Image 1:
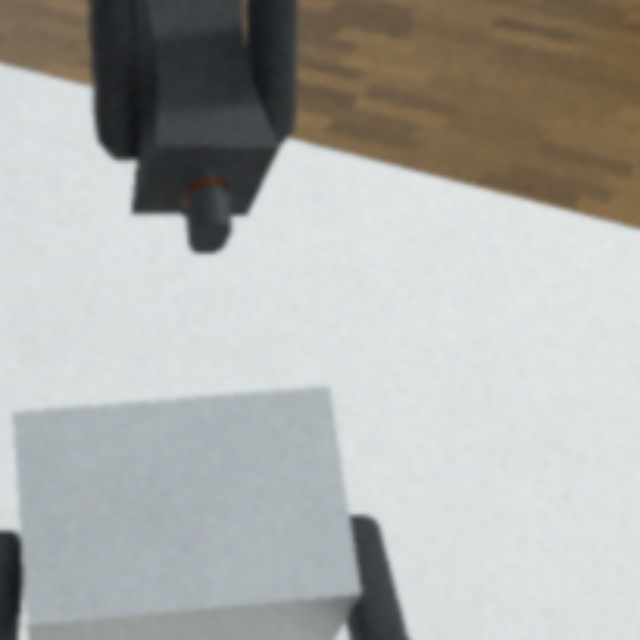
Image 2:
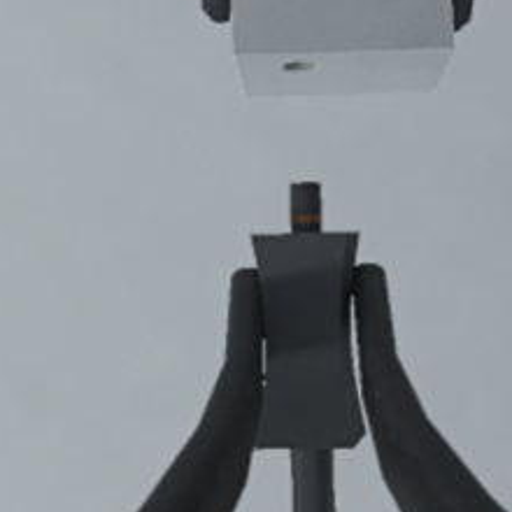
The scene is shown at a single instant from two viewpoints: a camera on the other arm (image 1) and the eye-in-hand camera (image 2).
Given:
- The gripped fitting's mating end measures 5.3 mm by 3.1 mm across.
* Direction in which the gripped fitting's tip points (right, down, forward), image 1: [0.10, 0.85, -0.51]
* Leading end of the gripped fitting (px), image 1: (210, 239)
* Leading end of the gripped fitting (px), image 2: (305, 183)
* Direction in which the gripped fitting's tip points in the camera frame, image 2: [-0.03, -0.98, 0.18]
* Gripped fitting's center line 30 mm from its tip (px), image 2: (313, 473)
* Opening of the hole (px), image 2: (300, 67)
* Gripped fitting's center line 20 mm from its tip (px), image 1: (184, 34)
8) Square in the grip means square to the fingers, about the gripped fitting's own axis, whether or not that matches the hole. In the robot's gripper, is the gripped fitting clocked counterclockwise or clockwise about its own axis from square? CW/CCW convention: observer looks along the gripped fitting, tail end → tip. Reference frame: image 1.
Counterclockwise
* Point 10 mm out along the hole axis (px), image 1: (213, 308)
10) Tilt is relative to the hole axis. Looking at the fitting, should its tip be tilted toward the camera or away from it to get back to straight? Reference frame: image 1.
away
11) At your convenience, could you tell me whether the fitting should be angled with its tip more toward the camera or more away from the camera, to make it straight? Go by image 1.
Away
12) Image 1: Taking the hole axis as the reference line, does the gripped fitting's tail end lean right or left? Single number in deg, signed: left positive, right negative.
0.2
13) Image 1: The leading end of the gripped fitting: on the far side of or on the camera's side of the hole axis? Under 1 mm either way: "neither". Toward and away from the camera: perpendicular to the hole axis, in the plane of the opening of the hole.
Camera's side
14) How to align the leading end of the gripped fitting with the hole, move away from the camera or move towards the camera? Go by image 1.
Away
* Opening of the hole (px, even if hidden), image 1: (228, 425)
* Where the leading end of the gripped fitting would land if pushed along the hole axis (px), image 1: (231, 402)
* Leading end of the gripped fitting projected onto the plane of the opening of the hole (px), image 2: (301, 58)
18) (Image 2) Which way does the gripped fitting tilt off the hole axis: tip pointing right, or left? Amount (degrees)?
Right, 0.2°
